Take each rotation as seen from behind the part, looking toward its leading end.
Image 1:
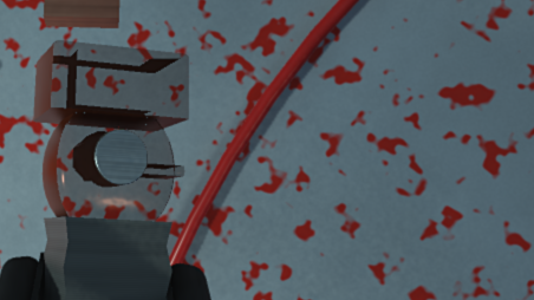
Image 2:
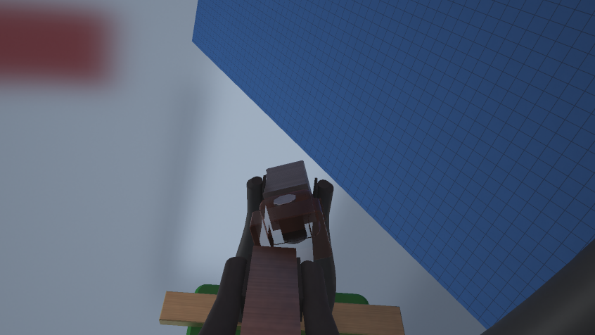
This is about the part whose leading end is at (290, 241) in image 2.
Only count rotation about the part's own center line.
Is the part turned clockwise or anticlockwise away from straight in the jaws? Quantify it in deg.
clockwise, 17°
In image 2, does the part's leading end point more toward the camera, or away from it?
toward
